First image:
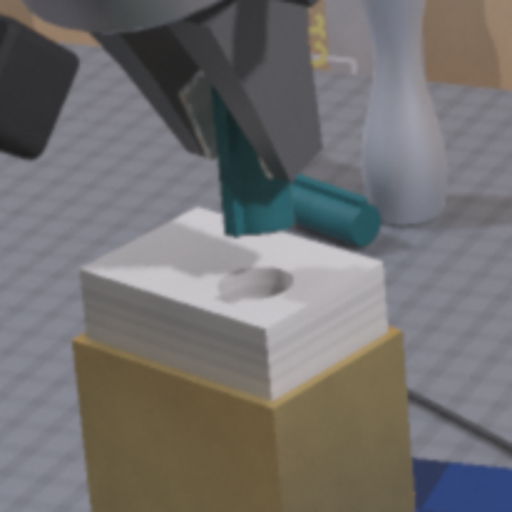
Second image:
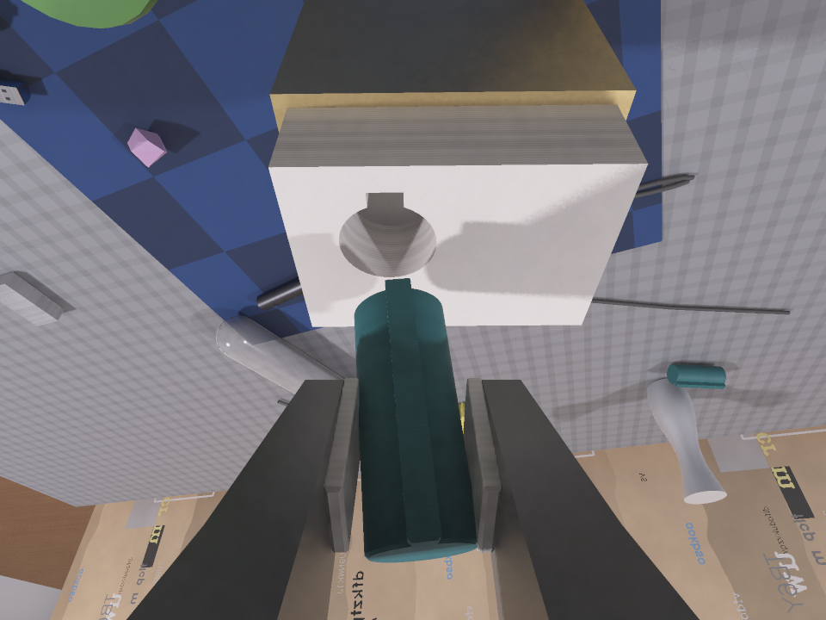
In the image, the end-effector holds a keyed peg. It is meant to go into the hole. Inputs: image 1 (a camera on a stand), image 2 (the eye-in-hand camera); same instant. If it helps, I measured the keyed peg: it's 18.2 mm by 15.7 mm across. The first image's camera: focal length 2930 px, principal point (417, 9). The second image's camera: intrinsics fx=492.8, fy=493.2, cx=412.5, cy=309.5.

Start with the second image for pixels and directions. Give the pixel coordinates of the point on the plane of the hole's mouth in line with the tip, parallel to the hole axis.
(399, 265)
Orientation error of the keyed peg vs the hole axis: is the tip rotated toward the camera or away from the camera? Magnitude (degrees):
6° toward
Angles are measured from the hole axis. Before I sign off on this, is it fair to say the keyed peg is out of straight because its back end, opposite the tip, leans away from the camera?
Yes
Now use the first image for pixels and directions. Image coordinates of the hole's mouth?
(255, 283)
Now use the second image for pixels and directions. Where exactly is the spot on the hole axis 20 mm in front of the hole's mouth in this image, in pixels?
(383, 330)
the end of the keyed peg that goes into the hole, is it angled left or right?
left
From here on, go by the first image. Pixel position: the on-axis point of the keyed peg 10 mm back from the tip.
(257, 185)
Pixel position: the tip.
(261, 226)
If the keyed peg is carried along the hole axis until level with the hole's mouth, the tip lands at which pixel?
(265, 272)
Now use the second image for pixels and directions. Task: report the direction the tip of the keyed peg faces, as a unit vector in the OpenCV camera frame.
[-0.10, -0.83, 0.55]
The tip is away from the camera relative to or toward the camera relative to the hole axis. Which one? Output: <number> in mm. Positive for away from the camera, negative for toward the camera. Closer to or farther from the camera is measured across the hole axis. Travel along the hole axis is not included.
+5.4
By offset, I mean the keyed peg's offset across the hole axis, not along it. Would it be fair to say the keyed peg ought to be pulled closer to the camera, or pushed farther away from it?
pulled
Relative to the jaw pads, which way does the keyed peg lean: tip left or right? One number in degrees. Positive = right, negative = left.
-6
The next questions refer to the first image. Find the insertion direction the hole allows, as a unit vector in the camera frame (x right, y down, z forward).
[0.06, 0.94, 0.34]
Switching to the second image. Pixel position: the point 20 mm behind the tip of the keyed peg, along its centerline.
(409, 420)
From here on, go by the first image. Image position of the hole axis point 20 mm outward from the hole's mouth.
(248, 204)
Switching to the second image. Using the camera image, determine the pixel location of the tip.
(398, 312)
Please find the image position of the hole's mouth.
(387, 243)
